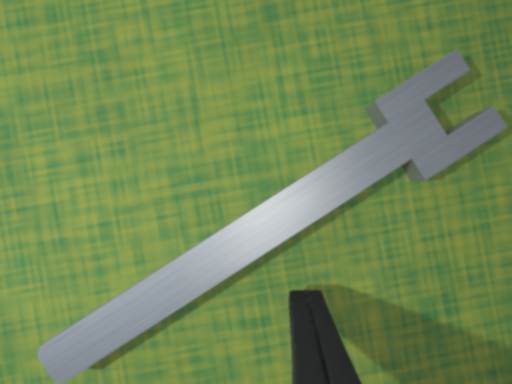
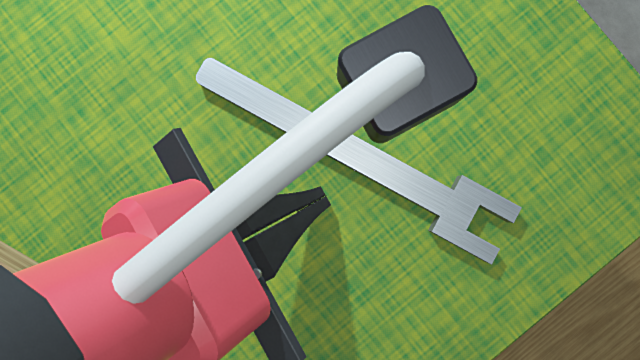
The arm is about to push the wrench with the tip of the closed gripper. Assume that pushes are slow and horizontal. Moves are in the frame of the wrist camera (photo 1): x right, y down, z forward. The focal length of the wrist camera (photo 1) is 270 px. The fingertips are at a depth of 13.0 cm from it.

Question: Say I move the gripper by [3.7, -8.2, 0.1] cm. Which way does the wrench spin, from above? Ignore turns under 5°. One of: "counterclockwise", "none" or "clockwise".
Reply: counterclockwise
